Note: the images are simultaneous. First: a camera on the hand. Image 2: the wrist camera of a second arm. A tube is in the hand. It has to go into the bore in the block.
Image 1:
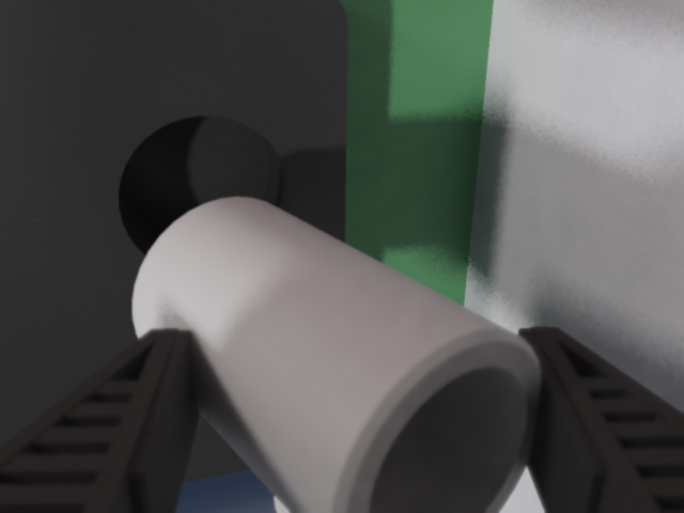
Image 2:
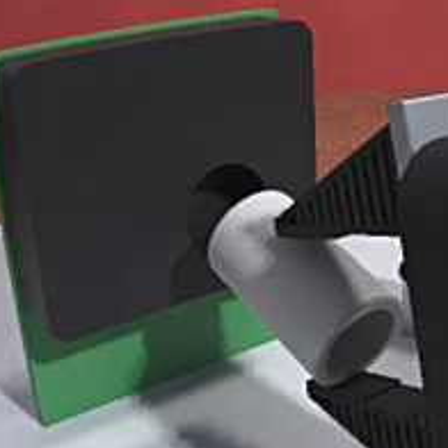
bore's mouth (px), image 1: [207, 199]
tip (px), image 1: [226, 290]
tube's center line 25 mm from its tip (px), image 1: [315, 358]
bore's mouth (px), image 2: [227, 210]
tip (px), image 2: [252, 235]
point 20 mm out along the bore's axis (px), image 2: [263, 226]
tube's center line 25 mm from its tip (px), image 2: [302, 284]
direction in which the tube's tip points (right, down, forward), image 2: [-0.56, -0.67, 0.50]
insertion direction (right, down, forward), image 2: [-0.56, -0.40, 0.72]
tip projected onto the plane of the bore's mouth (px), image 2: [209, 215]
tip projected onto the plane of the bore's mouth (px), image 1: [208, 234]

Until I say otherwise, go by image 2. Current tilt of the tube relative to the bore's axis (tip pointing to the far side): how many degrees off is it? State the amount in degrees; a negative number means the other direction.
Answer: -12

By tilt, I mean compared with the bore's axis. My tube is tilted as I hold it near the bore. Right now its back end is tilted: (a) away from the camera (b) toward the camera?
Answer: a

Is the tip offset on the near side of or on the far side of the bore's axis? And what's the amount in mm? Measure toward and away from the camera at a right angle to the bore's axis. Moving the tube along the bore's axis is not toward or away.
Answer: 6.0 mm to the near side

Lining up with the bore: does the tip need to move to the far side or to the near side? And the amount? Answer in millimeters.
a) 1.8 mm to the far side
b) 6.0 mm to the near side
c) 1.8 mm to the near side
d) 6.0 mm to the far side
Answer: d

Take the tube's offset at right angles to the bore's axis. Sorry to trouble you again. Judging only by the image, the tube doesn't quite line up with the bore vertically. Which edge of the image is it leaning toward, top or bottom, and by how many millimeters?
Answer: Bottom, 3.7 mm

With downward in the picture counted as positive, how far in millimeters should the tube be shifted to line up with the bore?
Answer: -3.7 mm

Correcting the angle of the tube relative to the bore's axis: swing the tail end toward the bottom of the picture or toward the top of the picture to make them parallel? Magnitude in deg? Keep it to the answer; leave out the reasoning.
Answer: 16° up

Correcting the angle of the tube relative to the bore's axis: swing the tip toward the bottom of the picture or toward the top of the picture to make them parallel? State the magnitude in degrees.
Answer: 16° down
